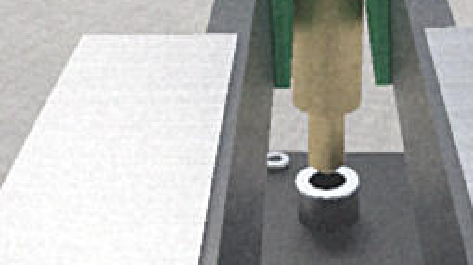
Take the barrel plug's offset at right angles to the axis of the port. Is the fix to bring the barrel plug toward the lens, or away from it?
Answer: Away from the lens, 6.8 mm.

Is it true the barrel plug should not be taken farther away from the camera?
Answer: No

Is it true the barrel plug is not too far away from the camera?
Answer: Yes

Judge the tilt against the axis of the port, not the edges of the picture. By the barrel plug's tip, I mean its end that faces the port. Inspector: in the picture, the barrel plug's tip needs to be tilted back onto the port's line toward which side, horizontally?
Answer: Right
